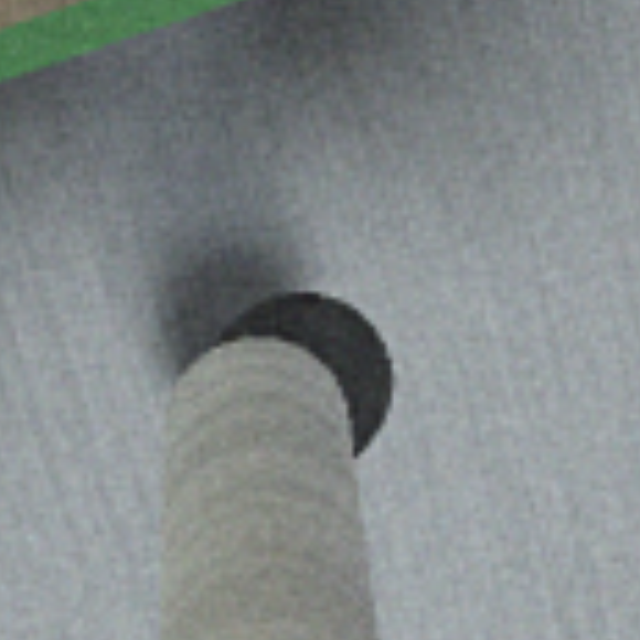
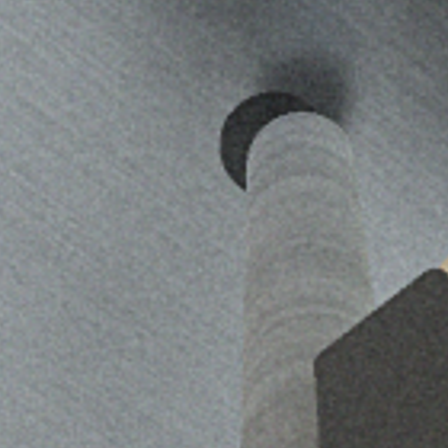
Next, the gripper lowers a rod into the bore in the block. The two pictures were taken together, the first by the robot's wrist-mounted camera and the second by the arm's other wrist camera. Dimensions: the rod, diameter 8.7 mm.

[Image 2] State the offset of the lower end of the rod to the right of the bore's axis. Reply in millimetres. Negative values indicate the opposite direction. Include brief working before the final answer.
Tip at (300, 166), bore at (273, 146)
Gap along the axis ≈ 7.8 mm
Pushed straight in, it lands at (302, 133)
Its miss has a component of 27.8 px to the right
Scale that way ≈ 11.9 px/mm
Offset = 27.8 / 11.9 = 2.3 mm
So: 2.3
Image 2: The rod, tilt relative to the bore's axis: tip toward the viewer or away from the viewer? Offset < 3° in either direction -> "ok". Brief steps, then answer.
Tip at (300, 166)
30 mm back along its center line: (309, 317)
If it were straight, that would be at (291, 328)
The difference has a component of 11.8 px toward the viewer
At about 14.0 px/mm, that's 11.8 / 14.0 = 0.8 mm
Its back end leans asin(0.8 / 30) = 2° that way, so its tip points away from the viewer
So: ok
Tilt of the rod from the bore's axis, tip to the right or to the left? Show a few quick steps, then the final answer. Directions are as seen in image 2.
Tip at (300, 166)
30 mm back along its center line: (309, 317)
If it were straight, that would be at (291, 328)
The difference has a component of 16.8 px to the right
At about 15.16 px/mm, that's 16.8 / 15.16 = 1.1 mm
Its back end leans asin(1.1 / 30) = 2° that way, so its tip points to the left
So: left
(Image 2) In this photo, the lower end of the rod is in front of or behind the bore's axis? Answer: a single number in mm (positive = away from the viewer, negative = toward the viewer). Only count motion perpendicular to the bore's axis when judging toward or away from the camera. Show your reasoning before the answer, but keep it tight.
Image 2: tip at (300, 166), bore at (273, 146)
Image 1: tip at (256, 431), bore at (298, 387)
Let g be the gap along the axis, d the offset away from image 2's camera, and s the offset to the right in image 2
s ≈ 2.3 mm
In image 2 it looks 1.3 mm out along the axis: 0.33 g + 0.94 d - 0.02 s = 1.3
In image 1 it looks 1.4 mm out along the axis: 0.32 g - 0.55 d - 0.77 s = 1.4
Solving: g = 7.7 mm, d = -1.3 mm
So: -1.3
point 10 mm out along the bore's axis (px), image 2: (269, 190)
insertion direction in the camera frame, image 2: [0.06, -0.59, 0.81]
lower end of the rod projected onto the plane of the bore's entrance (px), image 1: (245, 378)
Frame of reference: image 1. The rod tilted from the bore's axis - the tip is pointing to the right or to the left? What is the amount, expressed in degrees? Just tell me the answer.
right, 3°
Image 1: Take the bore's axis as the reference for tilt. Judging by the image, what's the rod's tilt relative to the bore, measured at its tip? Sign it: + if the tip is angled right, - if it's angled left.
3°
